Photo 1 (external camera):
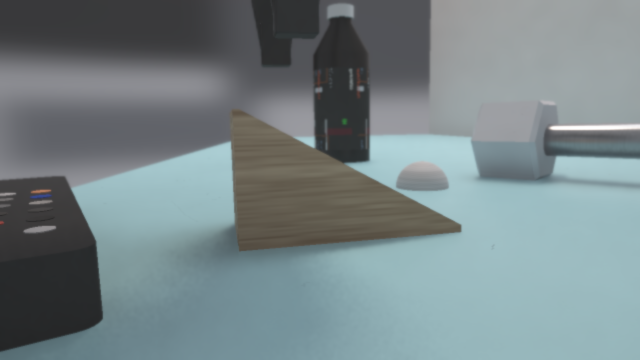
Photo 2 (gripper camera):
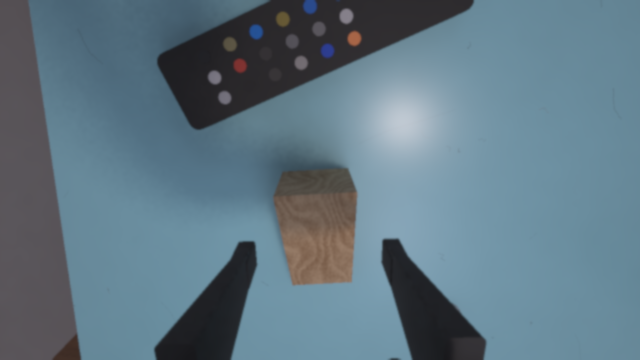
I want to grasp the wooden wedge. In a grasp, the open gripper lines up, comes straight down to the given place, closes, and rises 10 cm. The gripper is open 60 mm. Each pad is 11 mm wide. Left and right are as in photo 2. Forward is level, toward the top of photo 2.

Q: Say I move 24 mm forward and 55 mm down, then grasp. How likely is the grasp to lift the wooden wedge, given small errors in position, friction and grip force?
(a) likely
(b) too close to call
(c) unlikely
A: a
